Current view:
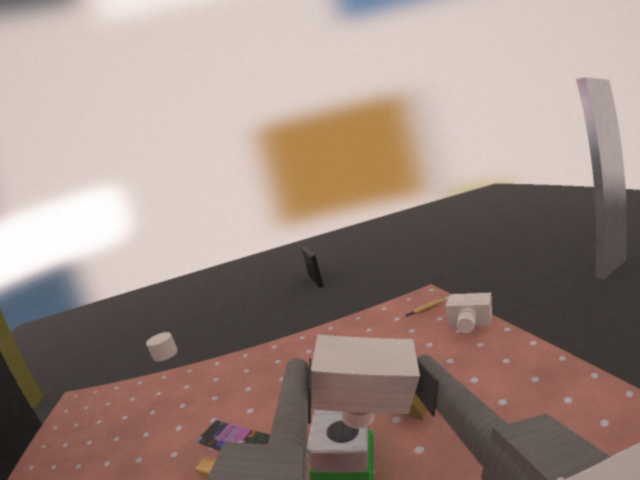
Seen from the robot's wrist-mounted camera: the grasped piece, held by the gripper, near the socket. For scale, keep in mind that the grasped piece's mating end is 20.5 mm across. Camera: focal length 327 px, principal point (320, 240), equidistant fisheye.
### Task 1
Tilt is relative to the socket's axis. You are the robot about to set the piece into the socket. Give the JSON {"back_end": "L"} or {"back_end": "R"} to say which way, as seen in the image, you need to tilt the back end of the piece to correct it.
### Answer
{"back_end": "L"}
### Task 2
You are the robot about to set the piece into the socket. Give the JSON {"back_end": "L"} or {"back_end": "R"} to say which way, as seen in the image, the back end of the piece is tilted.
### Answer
{"back_end": "R"}
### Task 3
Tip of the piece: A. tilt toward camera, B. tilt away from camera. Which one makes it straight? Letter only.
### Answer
A
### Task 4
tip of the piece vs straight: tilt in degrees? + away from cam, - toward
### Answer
+9.0°
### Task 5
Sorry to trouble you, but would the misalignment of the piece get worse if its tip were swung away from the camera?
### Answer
Yes
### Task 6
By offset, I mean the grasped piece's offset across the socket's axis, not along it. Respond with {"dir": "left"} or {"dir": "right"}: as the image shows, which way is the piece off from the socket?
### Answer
{"dir": "right"}
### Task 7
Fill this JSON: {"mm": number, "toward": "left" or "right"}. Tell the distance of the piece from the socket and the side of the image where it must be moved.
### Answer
{"mm": 10.2, "toward": "left"}
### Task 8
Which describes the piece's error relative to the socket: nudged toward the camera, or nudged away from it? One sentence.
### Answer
It's nudged toward the camera.
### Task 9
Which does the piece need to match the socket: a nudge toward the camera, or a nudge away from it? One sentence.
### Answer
It needs a nudge away from the camera.
